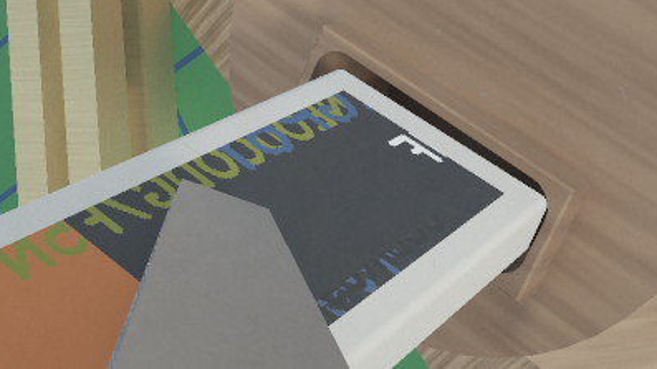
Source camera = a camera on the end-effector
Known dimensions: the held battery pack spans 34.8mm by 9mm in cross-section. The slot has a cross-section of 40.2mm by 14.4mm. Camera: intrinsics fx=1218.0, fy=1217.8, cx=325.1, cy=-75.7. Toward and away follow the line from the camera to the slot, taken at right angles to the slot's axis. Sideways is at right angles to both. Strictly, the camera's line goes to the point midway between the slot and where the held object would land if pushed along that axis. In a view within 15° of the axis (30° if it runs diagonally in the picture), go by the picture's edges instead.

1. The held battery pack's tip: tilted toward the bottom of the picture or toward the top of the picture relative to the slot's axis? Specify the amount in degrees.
7 degrees up
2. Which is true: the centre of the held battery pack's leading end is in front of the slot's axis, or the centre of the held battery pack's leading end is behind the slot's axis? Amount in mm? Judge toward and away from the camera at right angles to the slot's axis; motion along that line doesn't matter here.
3.7 mm in front
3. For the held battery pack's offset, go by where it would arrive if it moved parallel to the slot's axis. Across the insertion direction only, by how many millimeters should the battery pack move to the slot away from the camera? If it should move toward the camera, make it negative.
+3.7 mm
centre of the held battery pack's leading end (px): (427, 157)
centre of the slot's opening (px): (414, 157)
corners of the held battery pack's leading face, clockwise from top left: (337, 65), (550, 200), (524, 255), (317, 118)
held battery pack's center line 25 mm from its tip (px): (328, 217)
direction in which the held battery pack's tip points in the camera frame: [0.54, -0.13, 0.83]
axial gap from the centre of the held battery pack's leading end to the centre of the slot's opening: 3.0 mm
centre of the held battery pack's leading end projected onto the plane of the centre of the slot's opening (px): (437, 153)
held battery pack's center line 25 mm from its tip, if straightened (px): (326, 190)
